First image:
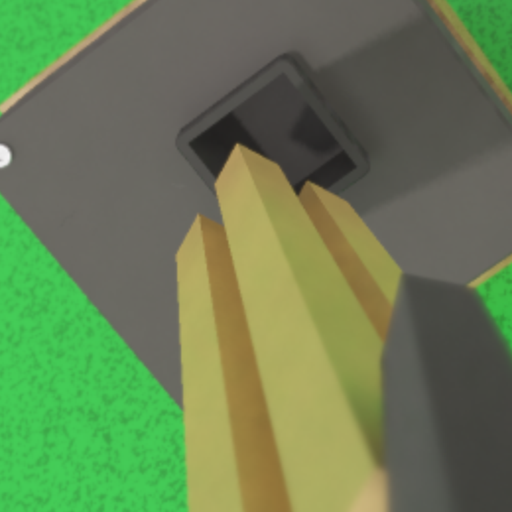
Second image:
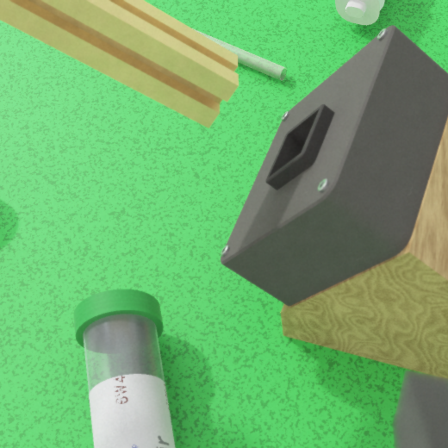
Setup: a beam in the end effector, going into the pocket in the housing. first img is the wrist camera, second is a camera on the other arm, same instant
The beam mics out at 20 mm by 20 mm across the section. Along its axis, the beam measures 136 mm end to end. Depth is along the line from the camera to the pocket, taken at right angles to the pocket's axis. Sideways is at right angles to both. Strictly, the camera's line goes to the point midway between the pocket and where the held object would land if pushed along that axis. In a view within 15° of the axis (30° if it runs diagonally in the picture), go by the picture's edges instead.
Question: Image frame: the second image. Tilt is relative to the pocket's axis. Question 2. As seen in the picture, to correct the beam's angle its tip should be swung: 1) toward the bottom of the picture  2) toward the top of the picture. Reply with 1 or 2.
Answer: 1

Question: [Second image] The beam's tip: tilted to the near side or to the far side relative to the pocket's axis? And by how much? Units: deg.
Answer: 7° to the far side

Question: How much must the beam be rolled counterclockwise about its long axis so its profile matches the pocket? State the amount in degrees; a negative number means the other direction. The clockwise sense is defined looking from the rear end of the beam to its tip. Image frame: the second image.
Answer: -23

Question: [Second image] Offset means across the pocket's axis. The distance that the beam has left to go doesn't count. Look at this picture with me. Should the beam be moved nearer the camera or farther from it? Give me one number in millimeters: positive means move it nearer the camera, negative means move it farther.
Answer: +3.9 mm

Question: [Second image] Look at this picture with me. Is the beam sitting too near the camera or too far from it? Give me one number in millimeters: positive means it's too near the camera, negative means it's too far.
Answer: -3.9 mm
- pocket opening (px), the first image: [272, 155]
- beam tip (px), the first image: [262, 227]
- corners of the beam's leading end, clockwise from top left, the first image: [237, 143], [347, 201], [287, 311], [176, 254]
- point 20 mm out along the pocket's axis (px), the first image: [265, 186]
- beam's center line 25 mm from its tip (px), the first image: [275, 262]
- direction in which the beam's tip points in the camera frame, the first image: [-0.11, -0.11, 0.99]
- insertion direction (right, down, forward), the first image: [0.03, -0.23, 0.97]
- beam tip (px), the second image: [223, 91]
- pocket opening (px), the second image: [293, 143]
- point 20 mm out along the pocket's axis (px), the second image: [249, 109]
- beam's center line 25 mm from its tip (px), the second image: [158, 55]
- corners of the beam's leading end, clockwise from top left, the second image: [237, 55], [238, 85], [208, 128], [209, 97]
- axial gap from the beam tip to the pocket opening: 30.3 mm
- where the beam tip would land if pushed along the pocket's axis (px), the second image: [291, 142]
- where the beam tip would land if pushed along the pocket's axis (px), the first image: [273, 176]

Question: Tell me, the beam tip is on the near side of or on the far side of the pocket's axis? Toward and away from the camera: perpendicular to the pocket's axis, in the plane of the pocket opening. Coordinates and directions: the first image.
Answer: far side
